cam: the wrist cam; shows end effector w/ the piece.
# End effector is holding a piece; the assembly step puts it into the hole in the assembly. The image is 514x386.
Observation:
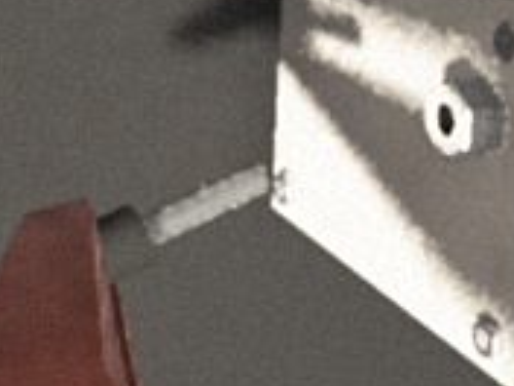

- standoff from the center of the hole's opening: 2.47 cm

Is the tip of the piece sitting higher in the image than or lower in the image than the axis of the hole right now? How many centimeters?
lower, 0.40 cm

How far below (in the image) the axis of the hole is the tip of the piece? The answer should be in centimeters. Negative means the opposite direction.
0.40
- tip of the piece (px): (264, 174)

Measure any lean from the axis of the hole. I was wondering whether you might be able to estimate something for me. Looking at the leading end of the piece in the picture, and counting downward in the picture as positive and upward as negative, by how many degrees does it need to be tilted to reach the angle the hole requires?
+17.1°
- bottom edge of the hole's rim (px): (448, 136)
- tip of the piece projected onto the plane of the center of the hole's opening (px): (432, 152)

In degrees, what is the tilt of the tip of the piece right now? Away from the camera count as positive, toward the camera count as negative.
-5.4°
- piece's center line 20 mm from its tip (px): (125, 241)
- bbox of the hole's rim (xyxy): [435, 102, 455, 136]
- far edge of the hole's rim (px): (436, 121)

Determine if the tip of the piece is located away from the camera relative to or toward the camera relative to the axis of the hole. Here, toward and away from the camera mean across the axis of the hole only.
away

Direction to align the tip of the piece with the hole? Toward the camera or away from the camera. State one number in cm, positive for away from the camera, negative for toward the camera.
-0.44
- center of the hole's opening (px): (445, 119)
